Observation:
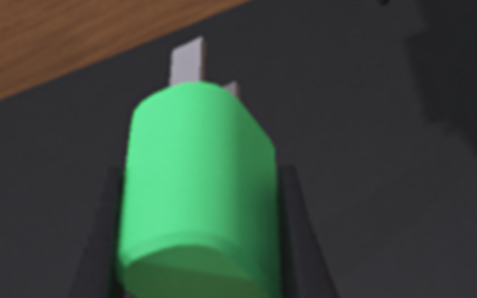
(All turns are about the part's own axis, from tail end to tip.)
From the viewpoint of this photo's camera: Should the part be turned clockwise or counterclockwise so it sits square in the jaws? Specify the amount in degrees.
clockwise, 31.4°

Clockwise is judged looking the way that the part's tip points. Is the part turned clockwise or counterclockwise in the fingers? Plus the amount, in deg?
counterclockwise, 31.4°

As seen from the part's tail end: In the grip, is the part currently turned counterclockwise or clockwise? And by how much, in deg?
counterclockwise, 31.4°
